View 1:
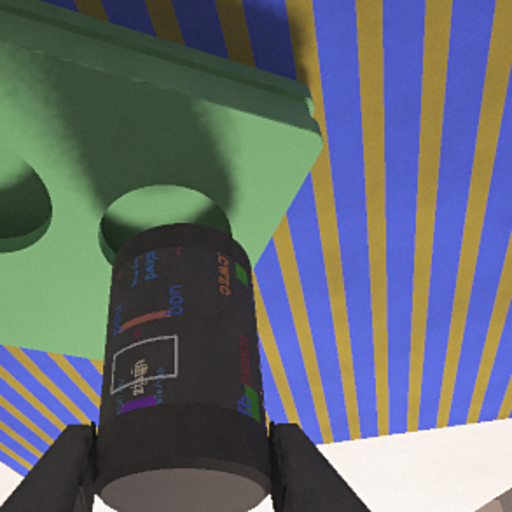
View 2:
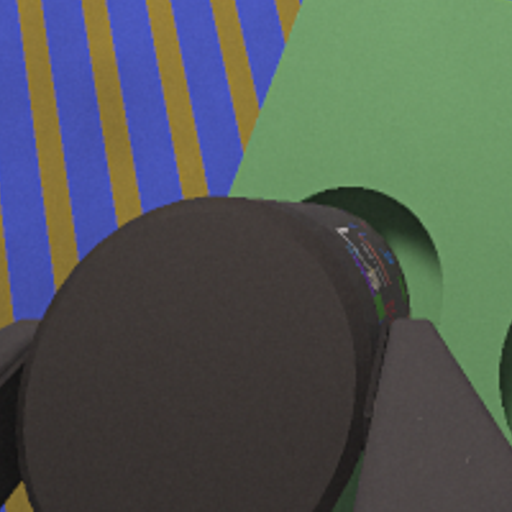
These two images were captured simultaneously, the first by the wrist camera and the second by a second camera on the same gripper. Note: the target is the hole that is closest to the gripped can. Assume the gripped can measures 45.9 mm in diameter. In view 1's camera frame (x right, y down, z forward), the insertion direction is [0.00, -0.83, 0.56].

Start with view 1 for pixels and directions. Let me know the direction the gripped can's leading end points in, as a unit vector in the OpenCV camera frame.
[0.00, -0.85, 0.53]
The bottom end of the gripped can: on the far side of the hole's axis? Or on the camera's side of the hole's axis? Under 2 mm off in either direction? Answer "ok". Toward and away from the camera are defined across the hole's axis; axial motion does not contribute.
Camera's side
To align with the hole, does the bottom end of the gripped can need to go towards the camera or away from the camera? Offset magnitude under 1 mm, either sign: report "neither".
Away
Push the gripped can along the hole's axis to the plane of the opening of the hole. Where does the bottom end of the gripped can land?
[181, 234]
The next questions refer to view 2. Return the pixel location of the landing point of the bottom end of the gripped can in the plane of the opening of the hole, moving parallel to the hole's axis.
[320, 305]
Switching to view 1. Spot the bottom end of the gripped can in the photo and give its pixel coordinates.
[181, 270]
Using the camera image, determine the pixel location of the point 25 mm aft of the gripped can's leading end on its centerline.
[181, 331]
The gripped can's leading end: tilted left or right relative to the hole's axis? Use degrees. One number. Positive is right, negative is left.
0
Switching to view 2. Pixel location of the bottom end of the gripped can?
[306, 316]
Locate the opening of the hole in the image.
[345, 290]
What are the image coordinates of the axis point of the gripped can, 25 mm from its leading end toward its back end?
[281, 331]
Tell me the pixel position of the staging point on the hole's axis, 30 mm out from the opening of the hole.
[323, 308]
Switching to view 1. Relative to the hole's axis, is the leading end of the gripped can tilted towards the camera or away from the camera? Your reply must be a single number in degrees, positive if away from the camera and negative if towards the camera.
-2
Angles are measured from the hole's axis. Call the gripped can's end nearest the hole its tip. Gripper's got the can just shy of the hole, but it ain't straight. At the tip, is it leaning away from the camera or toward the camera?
Toward
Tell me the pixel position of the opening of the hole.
[165, 241]
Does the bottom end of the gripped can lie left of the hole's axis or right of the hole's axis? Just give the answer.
Right
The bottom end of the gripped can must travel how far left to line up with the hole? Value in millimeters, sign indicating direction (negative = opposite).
5.7
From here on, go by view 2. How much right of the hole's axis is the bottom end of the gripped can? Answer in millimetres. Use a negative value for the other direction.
-5.7
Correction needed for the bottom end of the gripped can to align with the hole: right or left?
Right
